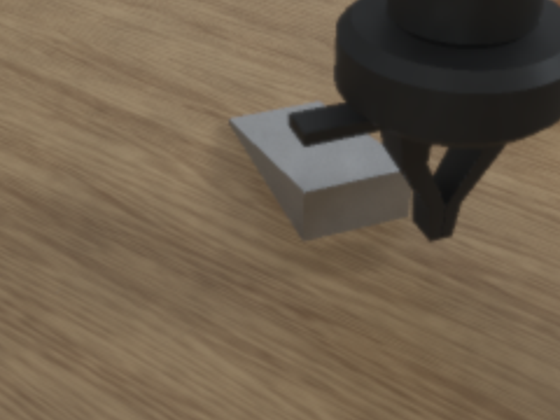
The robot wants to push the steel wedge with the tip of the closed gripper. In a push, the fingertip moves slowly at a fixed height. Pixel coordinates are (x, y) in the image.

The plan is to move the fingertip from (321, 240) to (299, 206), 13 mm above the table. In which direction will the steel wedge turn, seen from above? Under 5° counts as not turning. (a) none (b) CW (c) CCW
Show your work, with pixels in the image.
In the image, it goes mostly up.
The center of mass is at (323, 166). Projected to the push's height, it's at (323, 157).
The push's line passes left of the center of mass.
Pushing up, left of the center of mass, turns it clockwise.
Answer: b
